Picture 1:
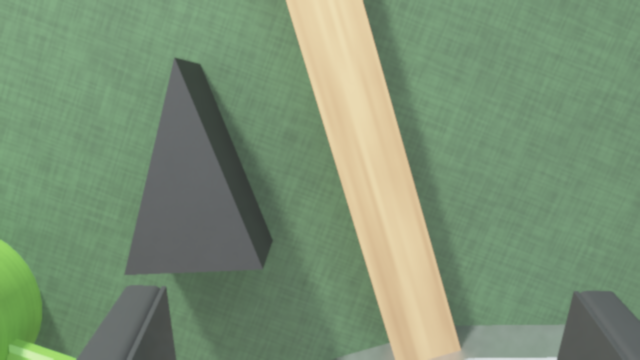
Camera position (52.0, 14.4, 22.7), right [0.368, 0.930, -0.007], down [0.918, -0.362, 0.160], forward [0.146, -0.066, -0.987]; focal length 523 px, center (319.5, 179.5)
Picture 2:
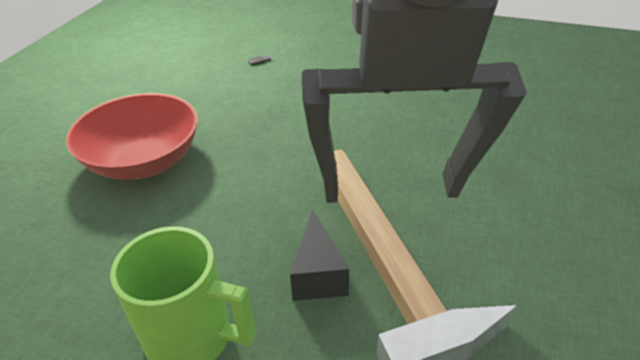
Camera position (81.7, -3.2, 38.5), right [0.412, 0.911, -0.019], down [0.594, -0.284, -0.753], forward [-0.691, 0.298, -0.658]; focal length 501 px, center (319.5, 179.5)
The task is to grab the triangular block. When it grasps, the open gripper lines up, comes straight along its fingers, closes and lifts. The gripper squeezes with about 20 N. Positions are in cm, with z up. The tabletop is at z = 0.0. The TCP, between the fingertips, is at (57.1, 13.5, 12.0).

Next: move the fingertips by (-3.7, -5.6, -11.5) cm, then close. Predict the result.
It's held firmly, and lifts cleanly.
